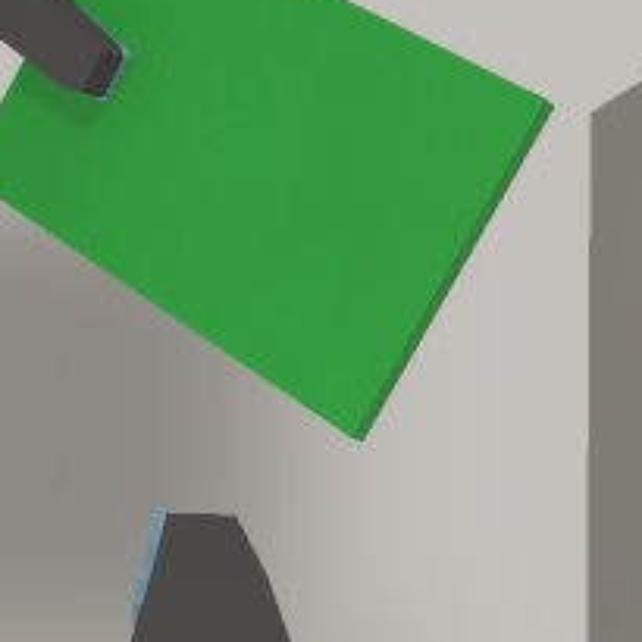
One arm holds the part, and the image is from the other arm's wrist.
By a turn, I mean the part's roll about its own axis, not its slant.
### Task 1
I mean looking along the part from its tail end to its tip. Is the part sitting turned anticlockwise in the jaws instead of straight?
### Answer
Yes
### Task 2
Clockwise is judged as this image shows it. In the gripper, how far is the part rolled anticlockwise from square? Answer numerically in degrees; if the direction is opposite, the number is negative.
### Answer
-10
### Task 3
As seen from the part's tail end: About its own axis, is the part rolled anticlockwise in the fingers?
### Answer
Yes
